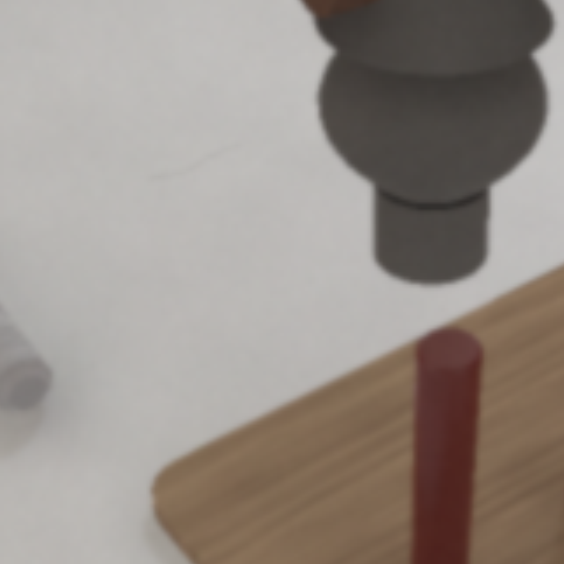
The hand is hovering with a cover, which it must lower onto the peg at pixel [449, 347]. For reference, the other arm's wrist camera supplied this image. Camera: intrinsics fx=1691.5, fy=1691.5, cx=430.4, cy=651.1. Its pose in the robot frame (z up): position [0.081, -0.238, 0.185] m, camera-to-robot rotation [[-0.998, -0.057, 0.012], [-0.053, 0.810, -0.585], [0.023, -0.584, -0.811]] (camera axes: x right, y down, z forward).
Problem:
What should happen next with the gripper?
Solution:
Tilt the cover's tail end 8.9° to the near side, pivoting on its leading end. Shift the cover 2.7 mm right and 12.8 mm to the far side. Then push it straight on.

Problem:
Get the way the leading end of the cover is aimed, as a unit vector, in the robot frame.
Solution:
[-0.02, 0.15, -0.99]

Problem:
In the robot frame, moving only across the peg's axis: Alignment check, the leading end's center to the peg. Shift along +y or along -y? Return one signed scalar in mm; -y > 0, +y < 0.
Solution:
+12.8

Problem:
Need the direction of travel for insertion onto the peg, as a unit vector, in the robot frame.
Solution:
[0.00, 0.00, -1.00]
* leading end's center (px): [430, 254]
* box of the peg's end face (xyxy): [419, 326, 478, 368]
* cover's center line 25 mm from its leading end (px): [433, 45]
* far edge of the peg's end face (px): [450, 326]
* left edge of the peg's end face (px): [419, 346]
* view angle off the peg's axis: 46.0°
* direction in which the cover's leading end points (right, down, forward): [-0.01, 0.70, 0.71]
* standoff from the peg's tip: 26.8 mm
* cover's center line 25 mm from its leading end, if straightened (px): [436, 65]
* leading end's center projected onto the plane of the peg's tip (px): [425, 417]
